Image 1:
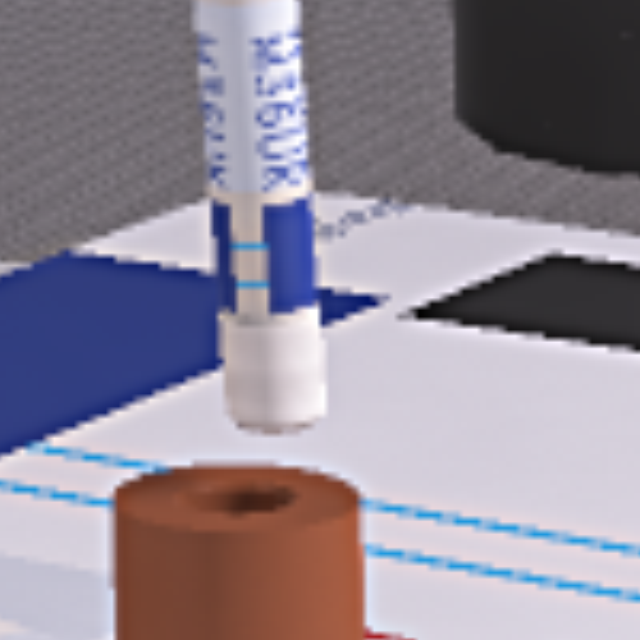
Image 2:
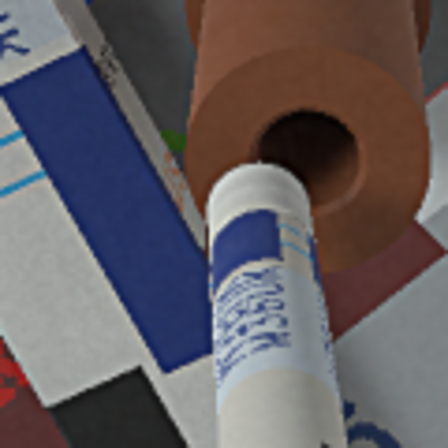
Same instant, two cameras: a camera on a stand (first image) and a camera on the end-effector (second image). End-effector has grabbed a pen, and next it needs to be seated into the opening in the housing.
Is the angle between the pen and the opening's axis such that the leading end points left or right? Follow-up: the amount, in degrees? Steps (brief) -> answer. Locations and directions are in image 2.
Leading end at [257, 206]
30 mm back along its center line: [275, 371]
If it were straight, that would be at [248, 384]
The difference has a component of 26.1 px right
At about 14.25 px/mm, that's 26.1 / 14.25 = 1.8 mm
Its rear end leans asin(1.8 / 30) = 3° that way, so its leading end points left
So: left, 3°

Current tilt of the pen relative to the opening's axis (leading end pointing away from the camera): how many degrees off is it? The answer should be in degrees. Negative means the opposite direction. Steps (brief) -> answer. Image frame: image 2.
Leading end at [257, 206]
30 mm back along its center line: [275, 371]
If it were straight, that would be at [248, 384]
The difference has a component of 12.9 px toward the camera
At about 12.73 px/mm, that's 12.9 / 12.73 = 1.0 mm
Its rear end leans asin(1.0 / 30) = 2° that way, so its leading end points away from the camera
So: 2

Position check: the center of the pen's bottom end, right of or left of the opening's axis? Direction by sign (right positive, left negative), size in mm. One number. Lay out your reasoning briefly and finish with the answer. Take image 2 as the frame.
Leading end at [257, 206], opening at [308, 162]
Gap along the axis ≈ 5.8 mm
Pushed straight in, it lands at [259, 177]
Its miss has a component of 48.3 px left
Scale that way ≈ 11.76 px/mm
Offset = 48.3 / 11.76 = 4.1 mm
So: -4.1

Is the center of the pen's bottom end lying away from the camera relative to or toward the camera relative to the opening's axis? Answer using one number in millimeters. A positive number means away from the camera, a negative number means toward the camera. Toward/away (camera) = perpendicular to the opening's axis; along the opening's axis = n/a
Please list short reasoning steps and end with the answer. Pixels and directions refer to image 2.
Image 2: leading end at [257, 206], opening at [308, 162]
Image 1: leading end at [277, 421], opening at [236, 497]
Let g be the gap along the axis, d the offset away from image 2's camera, and s the offset to the right in image 2
s ≈ -4.1 mm
In image 2 it looks 3.7 mm out along the axis: 0.4 g + 0.92 d + 0.02 s = 3.7
In image 1 it looks 6.3 mm out along the axis: 0.96 g + 0.27 d - 0.07 s = 6.3
Solving: g = 5.8 mm, d = 1.6 mm
So: 1.6

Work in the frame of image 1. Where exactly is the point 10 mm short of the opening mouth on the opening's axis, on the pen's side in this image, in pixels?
[233, 382]

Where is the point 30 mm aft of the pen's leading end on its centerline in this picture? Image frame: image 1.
[251, 80]

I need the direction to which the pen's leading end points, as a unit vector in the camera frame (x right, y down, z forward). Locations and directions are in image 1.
[0.10, 0.98, 0.17]

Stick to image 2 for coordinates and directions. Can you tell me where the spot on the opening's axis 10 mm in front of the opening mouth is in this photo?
[307, 211]

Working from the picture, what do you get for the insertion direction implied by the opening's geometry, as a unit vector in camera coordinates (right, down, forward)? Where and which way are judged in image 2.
[0.05, -0.30, 0.95]

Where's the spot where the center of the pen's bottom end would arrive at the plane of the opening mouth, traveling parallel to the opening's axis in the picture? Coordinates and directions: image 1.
[279, 488]
